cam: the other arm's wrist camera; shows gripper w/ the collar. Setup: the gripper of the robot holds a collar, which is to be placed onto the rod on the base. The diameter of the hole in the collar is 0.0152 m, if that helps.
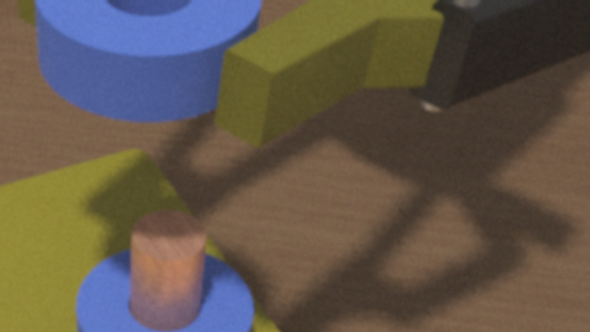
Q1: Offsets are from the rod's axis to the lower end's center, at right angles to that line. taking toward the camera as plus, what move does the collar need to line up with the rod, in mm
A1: +5.0 mm

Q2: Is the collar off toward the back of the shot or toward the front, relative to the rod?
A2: Toward the back

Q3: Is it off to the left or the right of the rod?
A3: left

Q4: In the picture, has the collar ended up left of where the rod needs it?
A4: Yes

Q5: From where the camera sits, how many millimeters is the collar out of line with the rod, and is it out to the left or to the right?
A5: 5.7 mm, to the left
